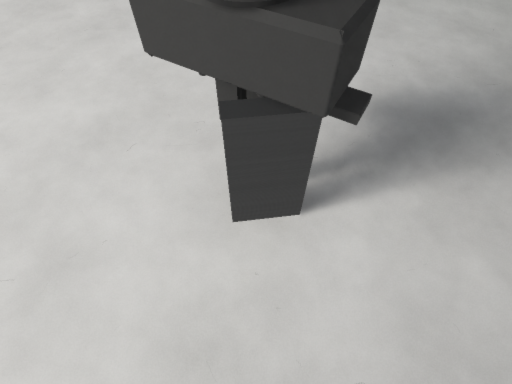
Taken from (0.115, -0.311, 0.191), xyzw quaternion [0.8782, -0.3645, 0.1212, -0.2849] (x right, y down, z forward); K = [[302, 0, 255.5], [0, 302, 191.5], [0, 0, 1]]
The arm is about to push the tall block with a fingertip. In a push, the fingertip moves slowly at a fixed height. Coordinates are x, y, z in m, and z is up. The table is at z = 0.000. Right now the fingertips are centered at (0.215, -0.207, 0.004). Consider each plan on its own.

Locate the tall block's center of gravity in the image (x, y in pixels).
(267, 169)

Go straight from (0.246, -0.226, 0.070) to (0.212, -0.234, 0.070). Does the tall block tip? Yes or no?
Yes

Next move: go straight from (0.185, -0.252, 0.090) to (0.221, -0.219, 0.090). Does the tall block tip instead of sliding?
Yes.
